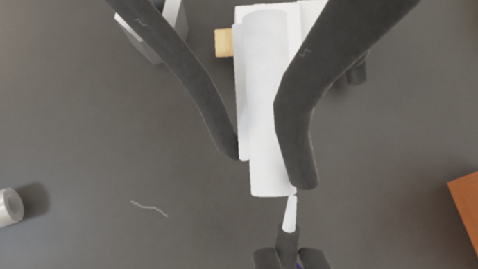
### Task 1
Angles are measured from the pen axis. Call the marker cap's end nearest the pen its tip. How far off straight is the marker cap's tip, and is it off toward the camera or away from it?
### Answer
26°, toward the camera
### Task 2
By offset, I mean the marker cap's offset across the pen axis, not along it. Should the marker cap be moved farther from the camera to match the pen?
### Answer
Yes
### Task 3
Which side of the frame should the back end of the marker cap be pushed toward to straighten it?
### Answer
Right
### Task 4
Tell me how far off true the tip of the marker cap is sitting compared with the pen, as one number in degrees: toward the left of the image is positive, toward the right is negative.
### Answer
-9°
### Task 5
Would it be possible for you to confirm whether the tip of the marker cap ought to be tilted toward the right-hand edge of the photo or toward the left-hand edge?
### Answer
It ought to be tilted toward the left-hand edge.
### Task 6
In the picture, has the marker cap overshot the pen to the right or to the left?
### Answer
It has overshot to the left.
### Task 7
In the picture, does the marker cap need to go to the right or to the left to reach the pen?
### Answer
It needs to go to the right.
